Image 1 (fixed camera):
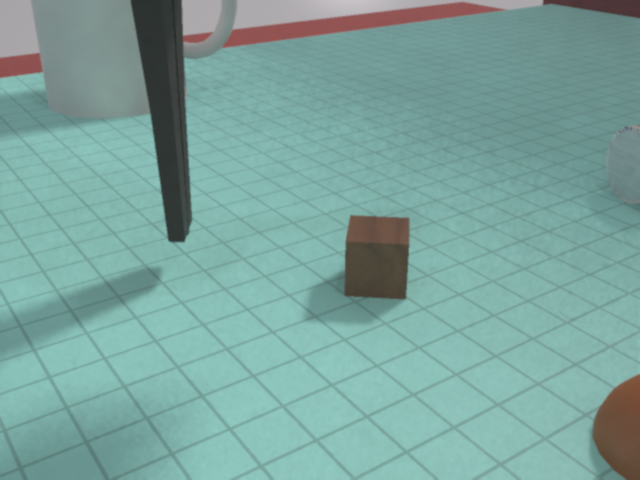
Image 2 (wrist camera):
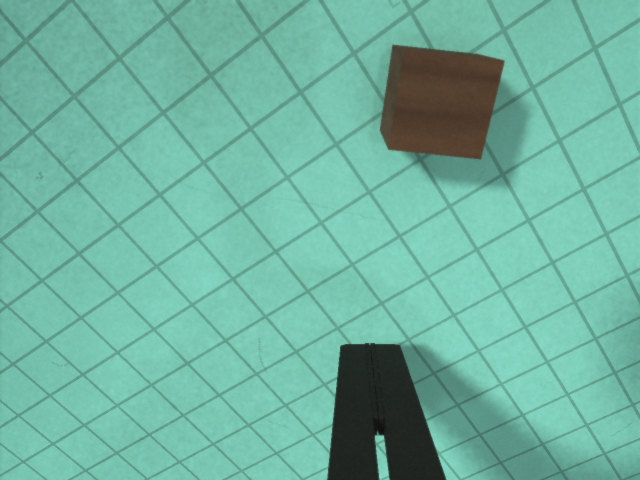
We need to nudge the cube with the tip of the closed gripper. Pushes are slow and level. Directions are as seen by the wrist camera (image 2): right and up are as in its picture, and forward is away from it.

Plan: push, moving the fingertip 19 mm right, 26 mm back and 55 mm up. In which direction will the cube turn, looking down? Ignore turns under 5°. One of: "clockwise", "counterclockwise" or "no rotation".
counterclockwise

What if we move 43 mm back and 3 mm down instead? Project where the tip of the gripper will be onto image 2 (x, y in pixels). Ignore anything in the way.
(391, 415)

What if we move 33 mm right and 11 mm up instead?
(486, 312)
